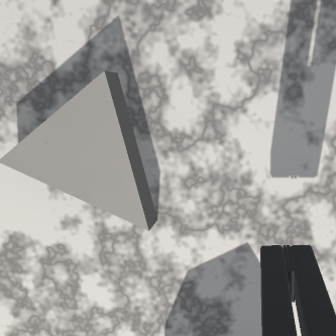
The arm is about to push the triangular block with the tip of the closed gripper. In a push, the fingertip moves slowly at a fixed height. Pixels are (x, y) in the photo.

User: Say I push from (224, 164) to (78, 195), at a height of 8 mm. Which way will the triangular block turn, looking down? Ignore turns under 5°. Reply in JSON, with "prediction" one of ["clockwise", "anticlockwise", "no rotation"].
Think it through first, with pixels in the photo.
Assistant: In the photo, it goes mostly left.
The center of mass is at (91, 153).
The push's line passes below the center of mass.
Pushing left, below the center of mass, turns it clockwise.
Answer: {"prediction": "clockwise"}
